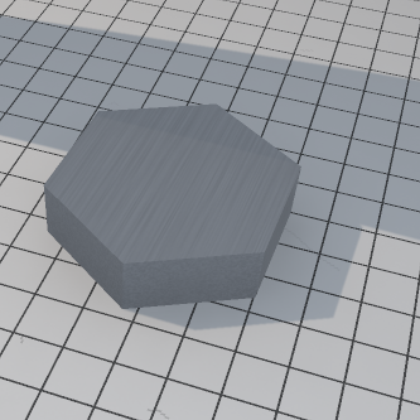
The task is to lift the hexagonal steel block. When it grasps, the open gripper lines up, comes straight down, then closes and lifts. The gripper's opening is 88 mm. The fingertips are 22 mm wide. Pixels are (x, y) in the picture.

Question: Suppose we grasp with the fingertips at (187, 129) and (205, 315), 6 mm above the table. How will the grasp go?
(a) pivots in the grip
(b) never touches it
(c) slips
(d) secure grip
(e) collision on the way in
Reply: d
